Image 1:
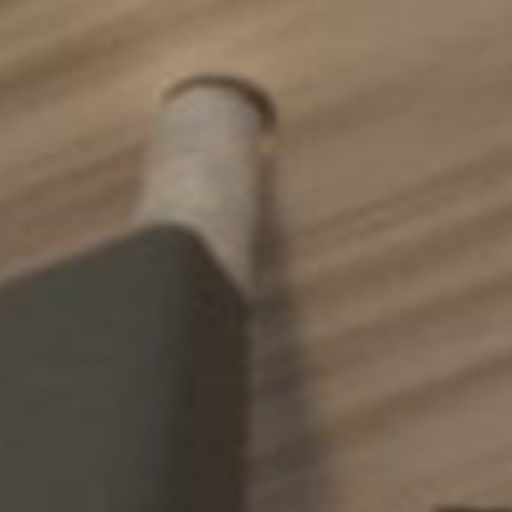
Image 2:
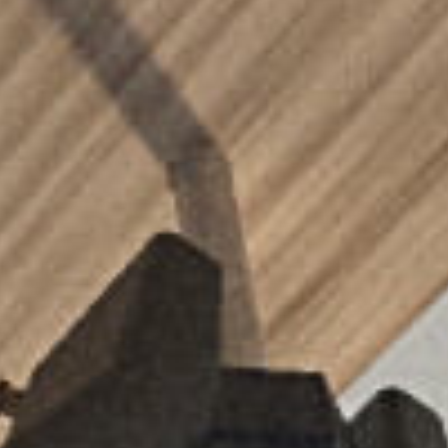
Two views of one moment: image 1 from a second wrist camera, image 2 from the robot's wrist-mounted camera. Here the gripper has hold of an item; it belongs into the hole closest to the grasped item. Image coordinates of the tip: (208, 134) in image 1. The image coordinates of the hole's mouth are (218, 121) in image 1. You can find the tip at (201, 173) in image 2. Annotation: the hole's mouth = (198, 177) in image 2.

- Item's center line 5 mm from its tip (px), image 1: (198, 200)
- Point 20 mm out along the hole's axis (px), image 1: (195, 446)
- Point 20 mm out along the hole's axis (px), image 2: (203, 314)
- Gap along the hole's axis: 0.3 mm
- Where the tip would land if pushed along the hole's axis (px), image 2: (201, 171)
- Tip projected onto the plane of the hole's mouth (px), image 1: (209, 129)
